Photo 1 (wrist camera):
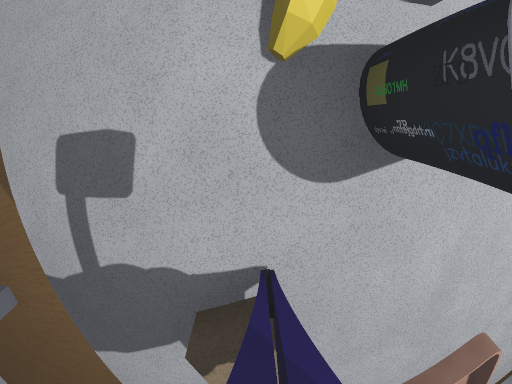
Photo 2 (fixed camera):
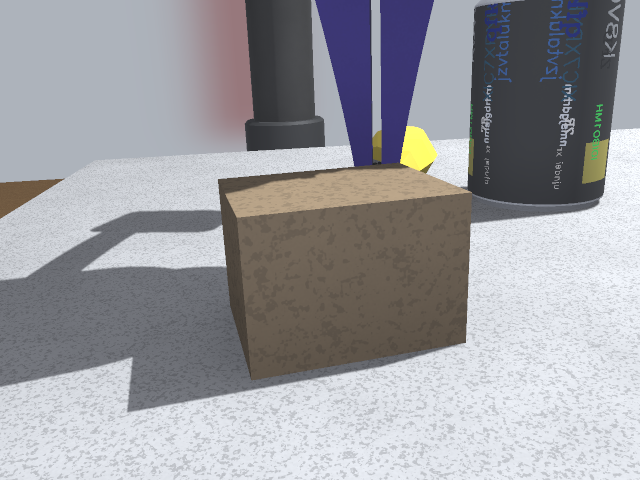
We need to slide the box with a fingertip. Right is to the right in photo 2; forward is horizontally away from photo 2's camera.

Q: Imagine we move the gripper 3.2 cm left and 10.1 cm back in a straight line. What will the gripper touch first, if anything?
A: The box
